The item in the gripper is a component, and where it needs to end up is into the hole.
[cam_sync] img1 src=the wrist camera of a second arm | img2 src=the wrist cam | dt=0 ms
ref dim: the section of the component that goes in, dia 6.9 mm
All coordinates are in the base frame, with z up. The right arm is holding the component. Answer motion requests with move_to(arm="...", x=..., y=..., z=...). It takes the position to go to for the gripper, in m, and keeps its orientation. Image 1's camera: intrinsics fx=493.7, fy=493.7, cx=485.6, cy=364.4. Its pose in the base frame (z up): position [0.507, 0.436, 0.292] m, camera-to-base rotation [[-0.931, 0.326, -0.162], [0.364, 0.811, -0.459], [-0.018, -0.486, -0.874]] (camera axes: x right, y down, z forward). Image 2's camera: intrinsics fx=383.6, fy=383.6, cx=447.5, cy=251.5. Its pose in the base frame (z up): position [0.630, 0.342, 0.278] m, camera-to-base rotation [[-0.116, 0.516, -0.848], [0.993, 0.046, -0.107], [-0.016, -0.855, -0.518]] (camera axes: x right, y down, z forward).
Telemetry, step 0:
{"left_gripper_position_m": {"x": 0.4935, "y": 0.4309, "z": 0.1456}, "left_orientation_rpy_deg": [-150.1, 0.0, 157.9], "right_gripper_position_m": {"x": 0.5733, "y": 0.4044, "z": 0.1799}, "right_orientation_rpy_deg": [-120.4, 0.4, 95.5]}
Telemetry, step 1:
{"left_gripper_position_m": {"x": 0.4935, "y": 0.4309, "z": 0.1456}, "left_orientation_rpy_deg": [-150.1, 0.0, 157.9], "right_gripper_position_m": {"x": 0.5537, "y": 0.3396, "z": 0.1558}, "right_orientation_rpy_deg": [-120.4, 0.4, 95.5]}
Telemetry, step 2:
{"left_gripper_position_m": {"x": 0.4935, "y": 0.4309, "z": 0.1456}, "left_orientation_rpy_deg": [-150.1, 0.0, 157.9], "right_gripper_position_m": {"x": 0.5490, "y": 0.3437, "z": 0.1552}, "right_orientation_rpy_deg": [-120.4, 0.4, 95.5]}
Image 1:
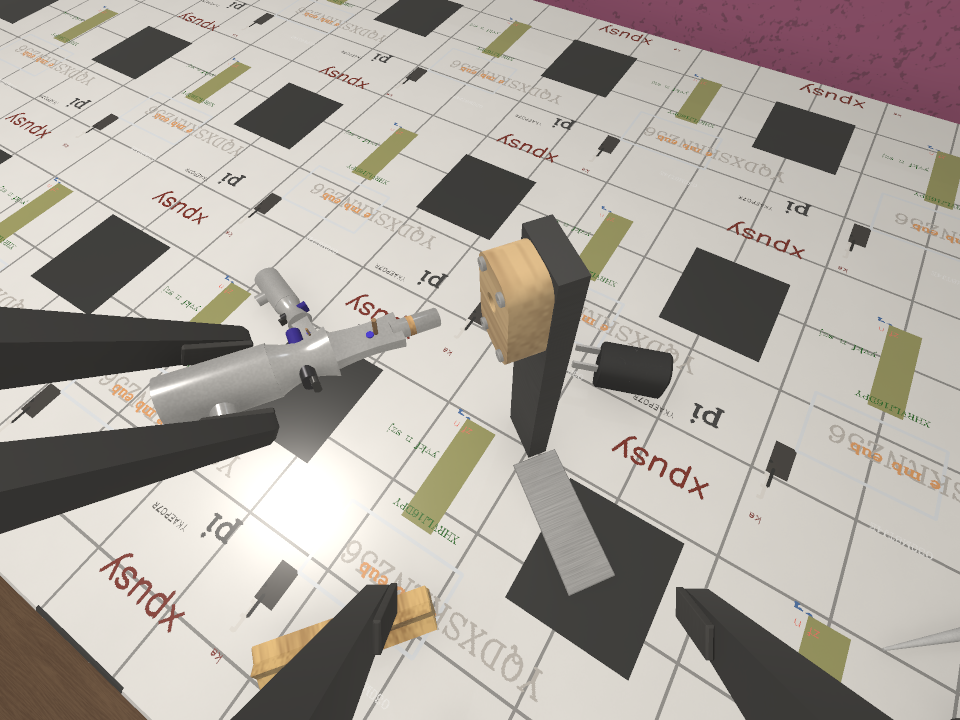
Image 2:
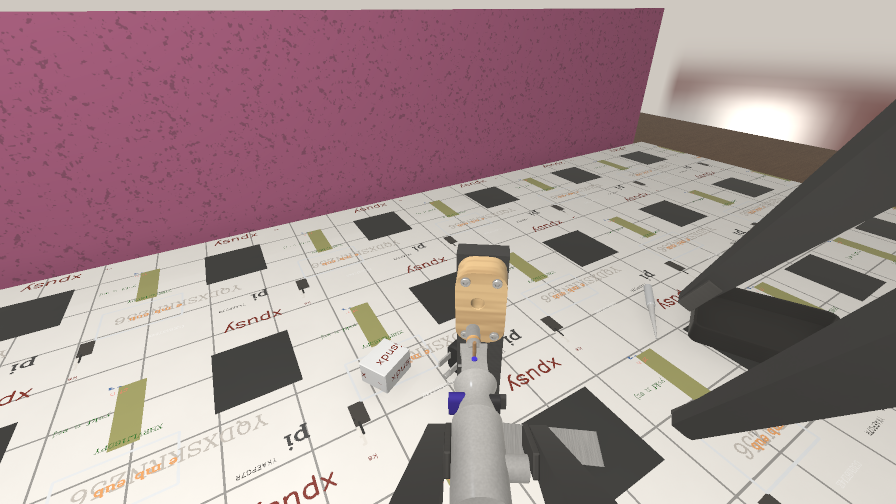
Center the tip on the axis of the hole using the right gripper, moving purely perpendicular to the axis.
move_to(arm="right", x=0.5490, y=0.3451, z=0.1552)

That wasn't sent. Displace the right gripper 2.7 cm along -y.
move_to(arm="right", x=0.5490, y=0.3167, z=0.1552)
